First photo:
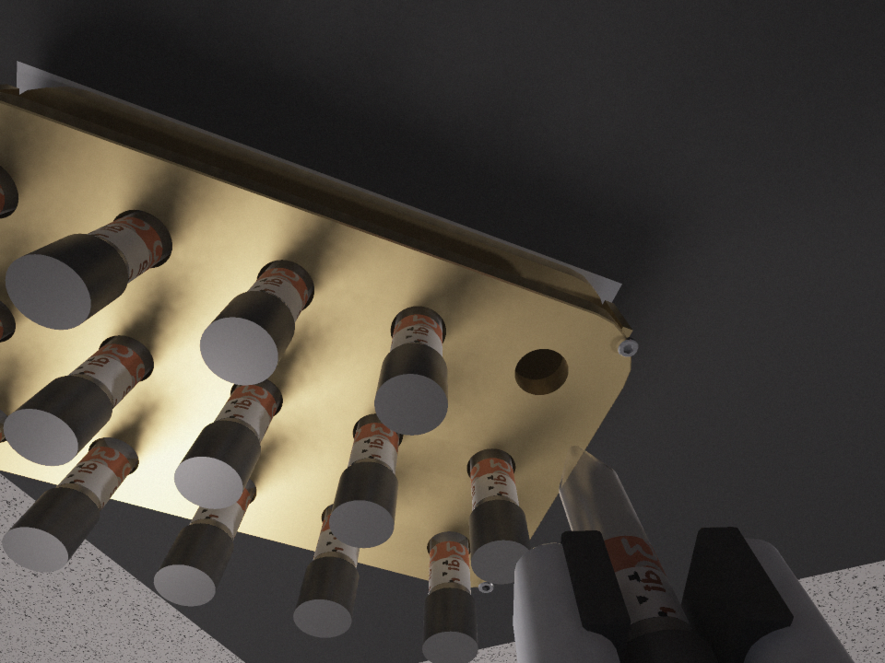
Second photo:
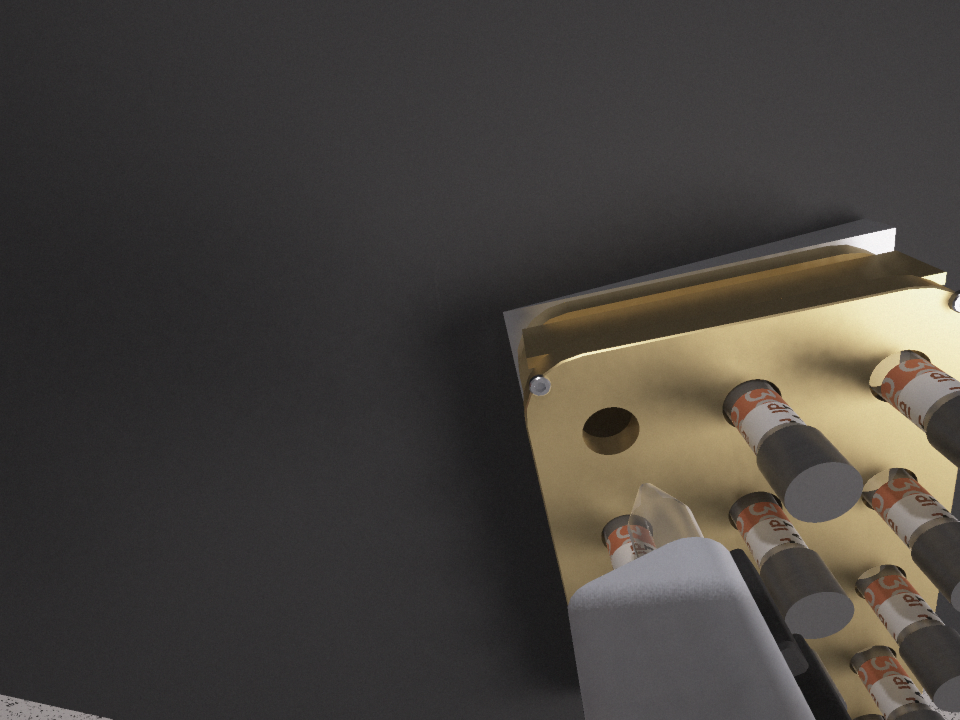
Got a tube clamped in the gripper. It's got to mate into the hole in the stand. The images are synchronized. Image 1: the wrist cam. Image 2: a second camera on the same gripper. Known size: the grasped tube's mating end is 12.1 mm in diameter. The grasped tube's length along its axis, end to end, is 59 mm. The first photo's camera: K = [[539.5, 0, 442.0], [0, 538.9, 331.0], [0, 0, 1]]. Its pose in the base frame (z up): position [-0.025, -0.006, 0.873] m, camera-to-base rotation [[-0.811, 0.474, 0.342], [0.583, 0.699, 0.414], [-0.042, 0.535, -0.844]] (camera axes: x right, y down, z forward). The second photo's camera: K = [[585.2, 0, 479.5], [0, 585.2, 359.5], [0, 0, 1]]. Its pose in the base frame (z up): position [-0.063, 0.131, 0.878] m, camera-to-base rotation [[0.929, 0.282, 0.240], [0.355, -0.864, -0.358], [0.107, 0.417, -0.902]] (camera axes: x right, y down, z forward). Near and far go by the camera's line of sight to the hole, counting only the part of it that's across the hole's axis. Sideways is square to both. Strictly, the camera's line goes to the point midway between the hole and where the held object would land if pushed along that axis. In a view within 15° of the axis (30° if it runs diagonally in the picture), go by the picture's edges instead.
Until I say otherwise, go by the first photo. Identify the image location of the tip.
[574, 451]
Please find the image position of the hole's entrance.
[541, 372]
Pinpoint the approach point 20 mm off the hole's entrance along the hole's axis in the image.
[555, 417]
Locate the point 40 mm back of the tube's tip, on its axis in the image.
[643, 621]
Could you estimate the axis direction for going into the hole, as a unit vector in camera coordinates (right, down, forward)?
[0.00, -0.44, 0.90]
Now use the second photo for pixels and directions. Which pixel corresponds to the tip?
[646, 489]
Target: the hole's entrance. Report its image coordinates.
[610, 431]
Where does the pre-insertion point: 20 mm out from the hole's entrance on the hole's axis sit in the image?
[629, 482]
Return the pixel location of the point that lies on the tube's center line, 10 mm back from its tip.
[659, 521]
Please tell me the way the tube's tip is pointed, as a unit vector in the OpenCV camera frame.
[0.02, -0.40, 0.92]
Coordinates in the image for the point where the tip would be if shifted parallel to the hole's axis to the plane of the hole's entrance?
[617, 416]
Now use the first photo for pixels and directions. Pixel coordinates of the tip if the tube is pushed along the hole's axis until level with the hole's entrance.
[551, 383]
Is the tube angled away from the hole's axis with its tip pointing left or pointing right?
Left
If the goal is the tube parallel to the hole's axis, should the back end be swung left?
Yes
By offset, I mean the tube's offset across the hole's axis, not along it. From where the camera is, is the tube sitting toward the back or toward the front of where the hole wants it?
back
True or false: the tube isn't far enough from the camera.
False
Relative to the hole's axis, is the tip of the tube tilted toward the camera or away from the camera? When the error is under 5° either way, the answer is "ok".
ok
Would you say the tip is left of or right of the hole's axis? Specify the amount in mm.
Right, 1.7 mm
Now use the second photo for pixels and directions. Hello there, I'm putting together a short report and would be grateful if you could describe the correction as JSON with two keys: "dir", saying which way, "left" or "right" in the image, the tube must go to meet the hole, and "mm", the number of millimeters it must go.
{"dir": "left", "mm": 2.9}
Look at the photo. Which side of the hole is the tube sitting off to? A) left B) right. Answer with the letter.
B
